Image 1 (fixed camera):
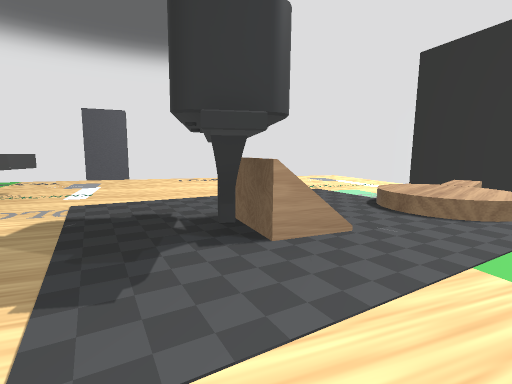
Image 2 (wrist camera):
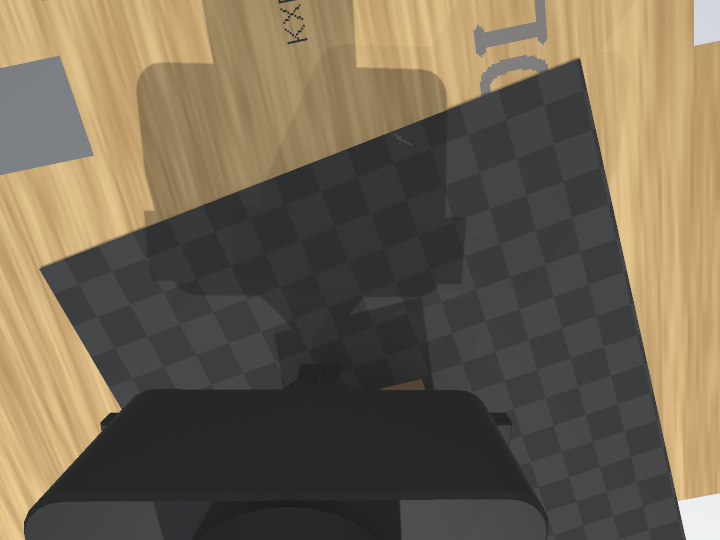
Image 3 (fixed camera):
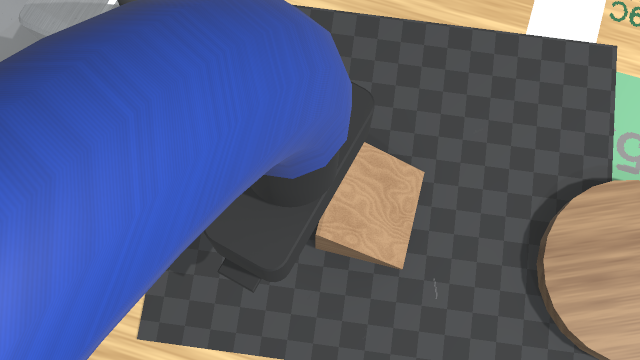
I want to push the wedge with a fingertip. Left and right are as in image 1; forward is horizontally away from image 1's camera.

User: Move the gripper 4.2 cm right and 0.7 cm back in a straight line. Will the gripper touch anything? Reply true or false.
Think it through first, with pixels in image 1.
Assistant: Path of the gripper's tip: [226, 219] to [307, 223]
Height above the table: 0.8 cm to 0.8 cm
After 0.9 cm, a finger hits the wedge at [247, 157].
Answer: true
